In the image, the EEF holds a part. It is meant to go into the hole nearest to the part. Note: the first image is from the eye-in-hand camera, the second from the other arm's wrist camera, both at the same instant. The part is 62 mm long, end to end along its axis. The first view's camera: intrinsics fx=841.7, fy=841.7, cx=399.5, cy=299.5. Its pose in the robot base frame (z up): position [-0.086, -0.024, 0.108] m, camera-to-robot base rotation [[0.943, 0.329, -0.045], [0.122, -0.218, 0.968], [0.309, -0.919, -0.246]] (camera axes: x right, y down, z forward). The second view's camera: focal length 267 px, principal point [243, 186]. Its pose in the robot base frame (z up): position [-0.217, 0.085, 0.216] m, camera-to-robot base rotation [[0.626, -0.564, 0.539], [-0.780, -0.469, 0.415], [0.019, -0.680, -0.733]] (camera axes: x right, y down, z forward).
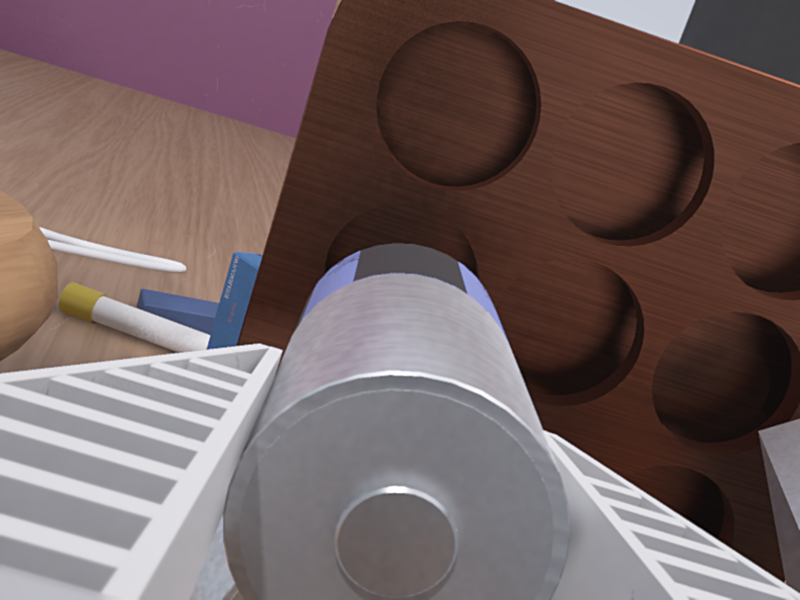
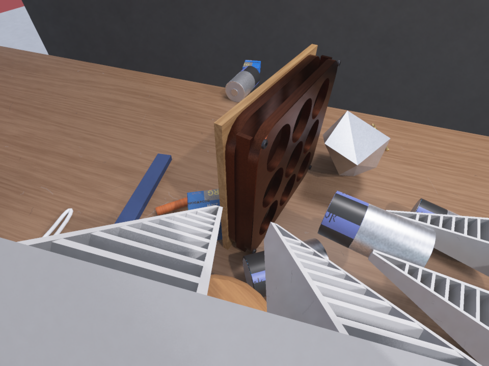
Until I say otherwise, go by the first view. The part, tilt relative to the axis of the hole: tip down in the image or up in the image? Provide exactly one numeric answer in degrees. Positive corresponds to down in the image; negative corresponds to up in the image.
0
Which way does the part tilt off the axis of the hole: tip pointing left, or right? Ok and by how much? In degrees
0°
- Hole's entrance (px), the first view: [400, 281]
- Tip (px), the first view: [399, 341]
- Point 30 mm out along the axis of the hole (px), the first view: [399, 320]
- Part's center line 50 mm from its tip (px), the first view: [397, 483]
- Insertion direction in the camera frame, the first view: [0.01, -0.26, 0.97]
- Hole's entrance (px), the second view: [273, 187]
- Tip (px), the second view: [327, 211]
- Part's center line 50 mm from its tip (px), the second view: [402, 245]
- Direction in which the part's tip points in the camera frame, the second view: [-0.85, -0.39, 0.35]
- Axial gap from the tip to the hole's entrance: 42.3 mm
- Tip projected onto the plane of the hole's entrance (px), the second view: [273, 187]
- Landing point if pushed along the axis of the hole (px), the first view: [400, 281]
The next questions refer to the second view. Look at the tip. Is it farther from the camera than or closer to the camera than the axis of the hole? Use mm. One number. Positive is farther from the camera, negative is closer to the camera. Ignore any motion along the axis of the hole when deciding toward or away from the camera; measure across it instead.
0.0
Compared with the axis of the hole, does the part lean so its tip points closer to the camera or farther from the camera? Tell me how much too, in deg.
0°
